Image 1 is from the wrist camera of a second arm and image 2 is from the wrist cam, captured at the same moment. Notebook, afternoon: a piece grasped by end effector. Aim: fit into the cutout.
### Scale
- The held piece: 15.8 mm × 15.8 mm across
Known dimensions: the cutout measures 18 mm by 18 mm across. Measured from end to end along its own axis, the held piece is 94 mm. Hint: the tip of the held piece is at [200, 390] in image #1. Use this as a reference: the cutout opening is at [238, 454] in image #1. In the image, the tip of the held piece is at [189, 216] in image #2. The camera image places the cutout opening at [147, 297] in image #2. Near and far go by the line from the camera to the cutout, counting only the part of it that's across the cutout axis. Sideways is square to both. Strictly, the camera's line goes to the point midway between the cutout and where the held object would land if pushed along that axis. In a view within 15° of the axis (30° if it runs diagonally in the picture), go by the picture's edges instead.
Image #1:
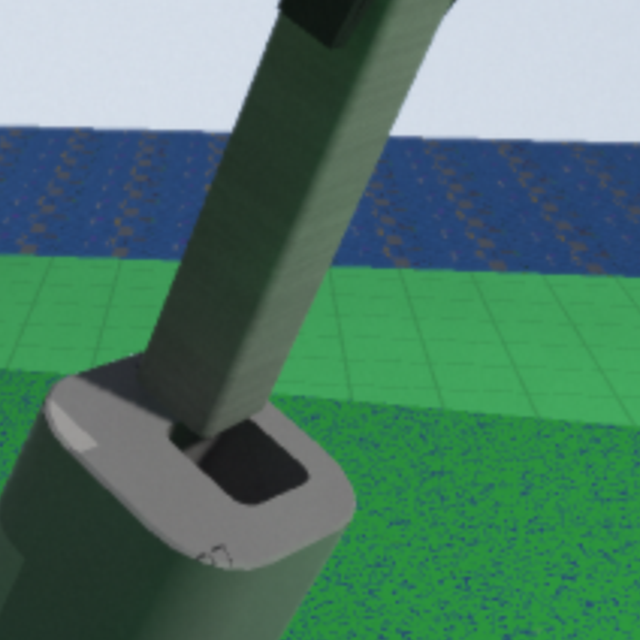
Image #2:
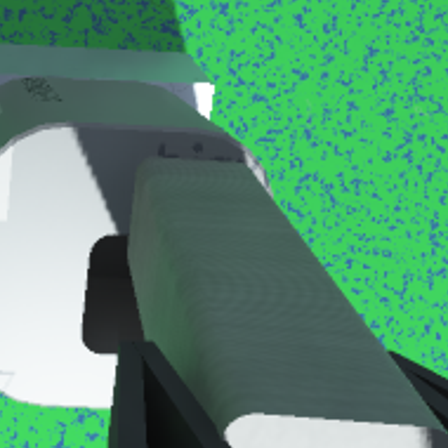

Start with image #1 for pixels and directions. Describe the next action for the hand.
Swing the piece's tail end 3° right and 6° away from the camera, pivoting on its tip. Move the piece 9.4 mm right and 8.9 mm toward the camera. Then guide it straight in.
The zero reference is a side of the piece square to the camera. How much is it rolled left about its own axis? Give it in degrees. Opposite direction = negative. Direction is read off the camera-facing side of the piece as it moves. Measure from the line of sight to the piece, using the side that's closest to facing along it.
28
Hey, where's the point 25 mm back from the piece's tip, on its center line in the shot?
[254, 265]
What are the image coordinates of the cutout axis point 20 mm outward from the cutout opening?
[294, 351]
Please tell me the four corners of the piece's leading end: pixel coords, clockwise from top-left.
[129, 374], [197, 343], [270, 406], [203, 440]
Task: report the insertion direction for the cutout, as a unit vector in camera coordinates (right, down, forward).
[-0.33, 0.78, 0.53]
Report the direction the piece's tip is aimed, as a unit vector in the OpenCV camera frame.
[-0.24, 0.76, 0.61]
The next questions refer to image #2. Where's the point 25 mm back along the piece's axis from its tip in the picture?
[210, 264]
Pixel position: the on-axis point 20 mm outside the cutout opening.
[176, 344]
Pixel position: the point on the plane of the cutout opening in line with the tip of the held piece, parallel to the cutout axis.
[187, 214]
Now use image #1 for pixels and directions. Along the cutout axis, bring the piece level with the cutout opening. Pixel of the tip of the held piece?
[197, 396]
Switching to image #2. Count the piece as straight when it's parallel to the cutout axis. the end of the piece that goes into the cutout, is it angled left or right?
right
